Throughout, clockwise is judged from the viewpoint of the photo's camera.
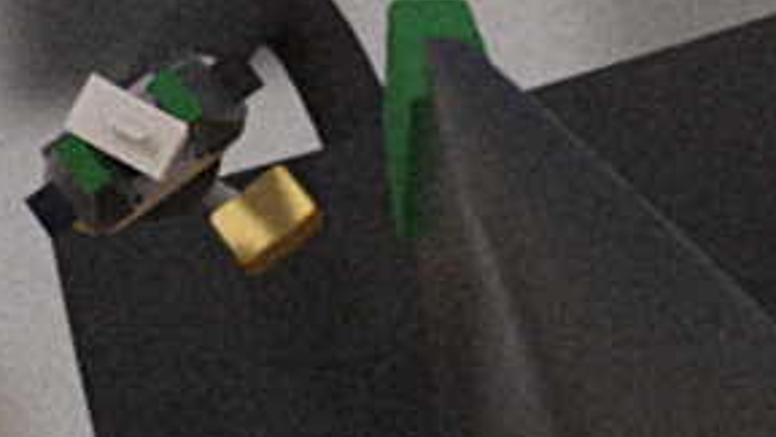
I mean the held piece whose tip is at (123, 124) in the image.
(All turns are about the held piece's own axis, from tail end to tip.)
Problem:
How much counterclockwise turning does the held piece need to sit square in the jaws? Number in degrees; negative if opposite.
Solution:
-25.9
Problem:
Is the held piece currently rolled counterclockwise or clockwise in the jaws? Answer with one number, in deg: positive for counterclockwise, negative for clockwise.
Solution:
+25.9
